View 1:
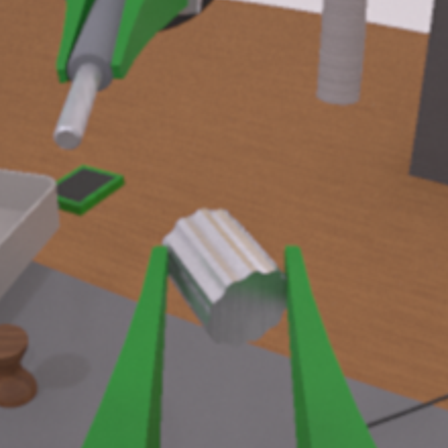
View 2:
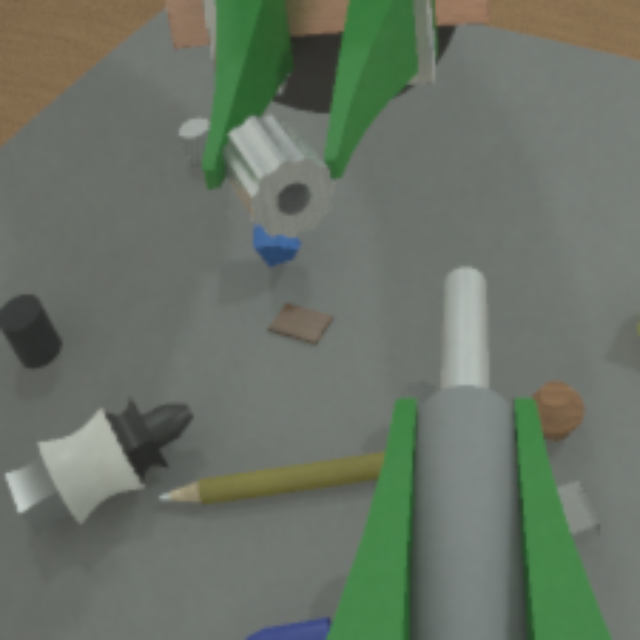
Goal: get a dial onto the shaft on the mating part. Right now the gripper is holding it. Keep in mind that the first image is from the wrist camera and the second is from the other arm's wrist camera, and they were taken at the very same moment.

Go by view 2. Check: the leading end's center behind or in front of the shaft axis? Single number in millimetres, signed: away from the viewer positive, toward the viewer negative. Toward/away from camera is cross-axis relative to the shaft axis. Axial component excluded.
+9.3
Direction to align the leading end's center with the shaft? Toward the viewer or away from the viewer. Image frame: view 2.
Toward
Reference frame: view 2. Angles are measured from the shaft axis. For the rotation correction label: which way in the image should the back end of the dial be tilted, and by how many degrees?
Right, 28.2°
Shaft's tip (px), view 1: (66, 139)
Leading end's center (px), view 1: (200, 245)
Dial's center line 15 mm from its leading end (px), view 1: (237, 293)
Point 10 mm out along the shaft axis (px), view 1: (58, 165)
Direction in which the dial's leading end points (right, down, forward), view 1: [-0.52, -0.51, 0.69]
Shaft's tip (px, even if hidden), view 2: (465, 282)
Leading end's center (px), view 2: (293, 198)
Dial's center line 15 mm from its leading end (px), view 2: (268, 163)
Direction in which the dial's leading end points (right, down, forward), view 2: [0.53, 0.59, -0.61]
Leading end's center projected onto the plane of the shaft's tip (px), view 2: (264, 303)
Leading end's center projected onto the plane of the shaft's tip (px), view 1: (206, 147)
